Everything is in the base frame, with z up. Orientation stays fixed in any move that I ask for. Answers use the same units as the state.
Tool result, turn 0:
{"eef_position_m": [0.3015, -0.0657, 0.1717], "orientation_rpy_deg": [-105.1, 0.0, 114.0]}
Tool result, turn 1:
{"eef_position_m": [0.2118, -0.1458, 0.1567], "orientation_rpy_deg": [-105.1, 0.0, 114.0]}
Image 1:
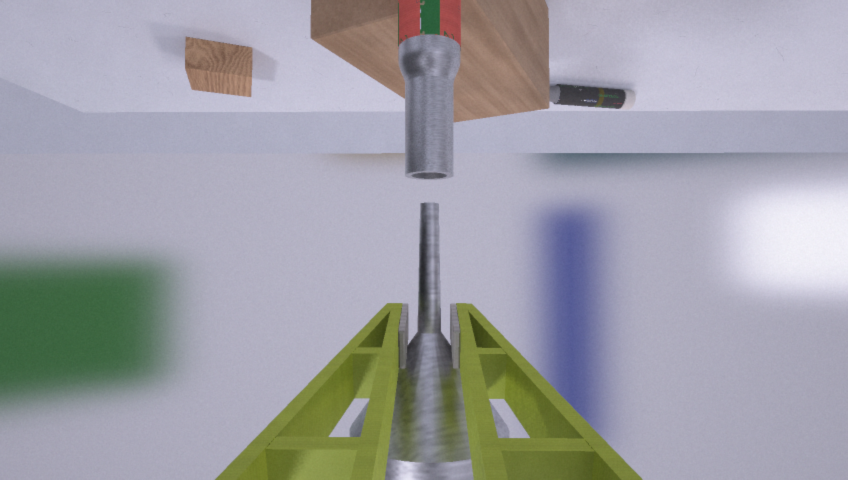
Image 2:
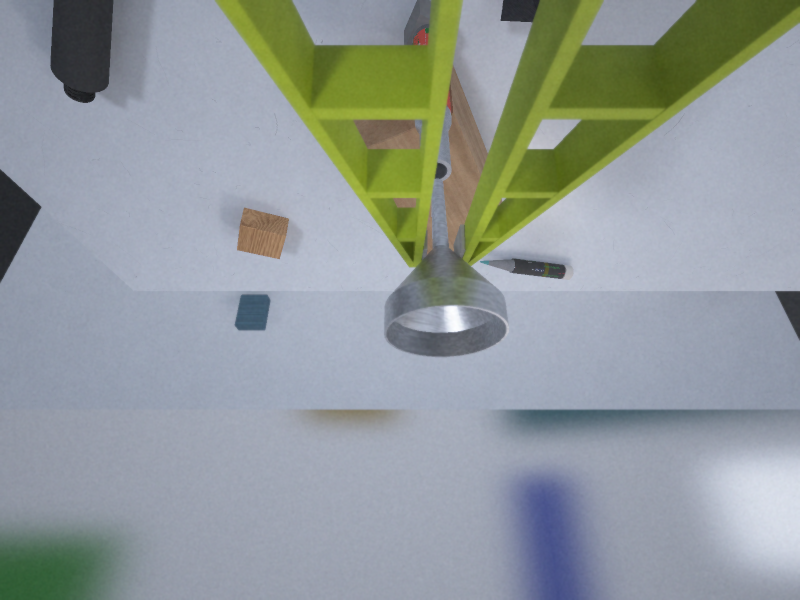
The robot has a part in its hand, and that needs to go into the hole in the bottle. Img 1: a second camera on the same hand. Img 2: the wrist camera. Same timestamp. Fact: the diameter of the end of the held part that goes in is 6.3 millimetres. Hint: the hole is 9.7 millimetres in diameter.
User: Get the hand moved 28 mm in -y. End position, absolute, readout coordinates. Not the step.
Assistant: [0.2118, -0.1738, 0.1567]
